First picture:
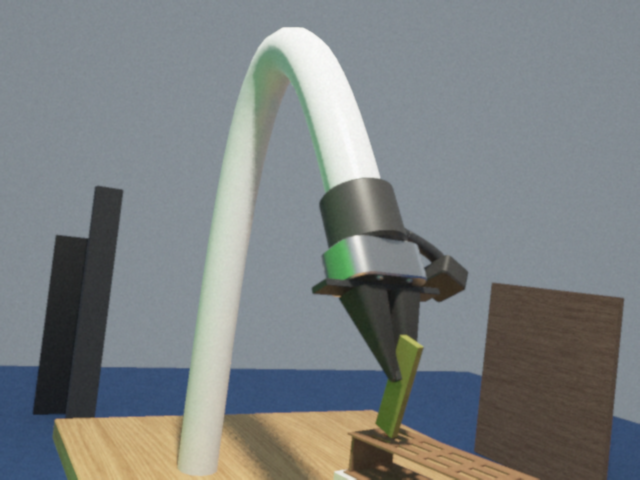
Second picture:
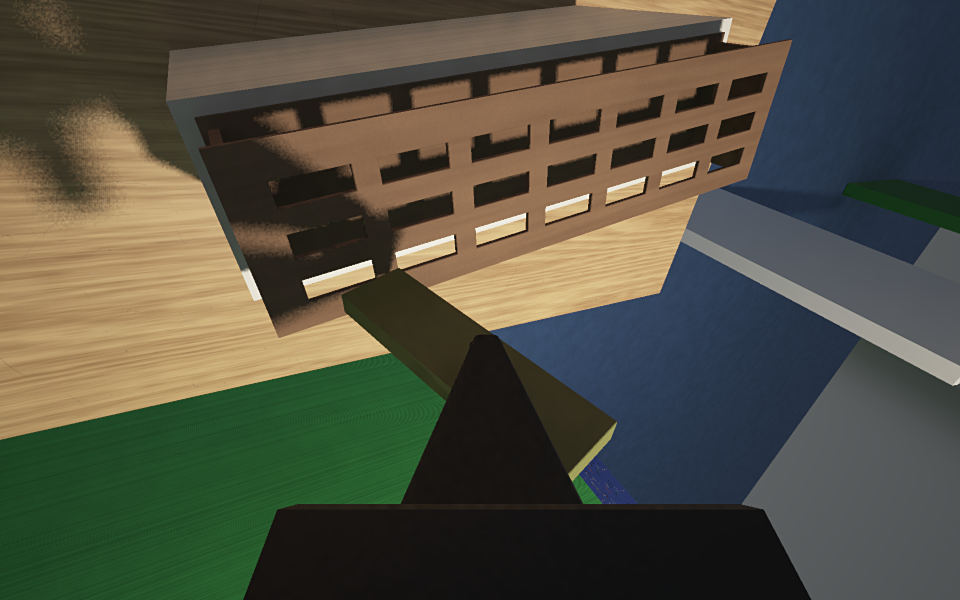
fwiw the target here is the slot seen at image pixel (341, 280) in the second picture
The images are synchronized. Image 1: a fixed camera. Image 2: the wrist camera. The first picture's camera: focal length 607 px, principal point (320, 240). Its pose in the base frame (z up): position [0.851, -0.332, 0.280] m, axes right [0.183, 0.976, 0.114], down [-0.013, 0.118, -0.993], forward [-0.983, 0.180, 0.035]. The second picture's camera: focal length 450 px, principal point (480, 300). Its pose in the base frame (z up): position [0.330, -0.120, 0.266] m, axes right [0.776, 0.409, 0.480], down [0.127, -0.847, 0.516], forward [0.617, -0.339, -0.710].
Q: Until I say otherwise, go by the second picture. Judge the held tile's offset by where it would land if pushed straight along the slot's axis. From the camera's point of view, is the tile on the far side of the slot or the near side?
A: The far side

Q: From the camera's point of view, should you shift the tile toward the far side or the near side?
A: The near side

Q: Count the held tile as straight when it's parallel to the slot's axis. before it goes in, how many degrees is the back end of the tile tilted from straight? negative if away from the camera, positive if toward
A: -8°

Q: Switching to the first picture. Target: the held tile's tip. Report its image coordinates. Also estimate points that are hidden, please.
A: (385, 430)

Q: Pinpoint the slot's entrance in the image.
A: (378, 438)

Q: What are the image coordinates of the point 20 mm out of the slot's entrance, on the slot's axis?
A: (381, 413)

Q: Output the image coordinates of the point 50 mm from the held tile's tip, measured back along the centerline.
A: (402, 373)

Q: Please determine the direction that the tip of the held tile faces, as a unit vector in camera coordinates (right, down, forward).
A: [-0.23, 0.95, 0.23]

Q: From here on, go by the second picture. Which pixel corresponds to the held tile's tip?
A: (372, 288)

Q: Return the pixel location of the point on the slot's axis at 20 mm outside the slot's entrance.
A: (360, 315)

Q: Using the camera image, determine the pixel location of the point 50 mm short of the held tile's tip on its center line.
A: (492, 383)

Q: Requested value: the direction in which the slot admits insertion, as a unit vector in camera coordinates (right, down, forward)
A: [-0.48, -0.52, 0.71]

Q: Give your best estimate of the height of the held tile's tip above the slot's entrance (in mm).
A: 8.6 mm

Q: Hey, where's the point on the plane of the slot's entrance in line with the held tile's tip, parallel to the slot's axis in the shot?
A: (363, 275)

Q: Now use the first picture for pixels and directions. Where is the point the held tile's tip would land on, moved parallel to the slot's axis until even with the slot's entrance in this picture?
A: (384, 441)
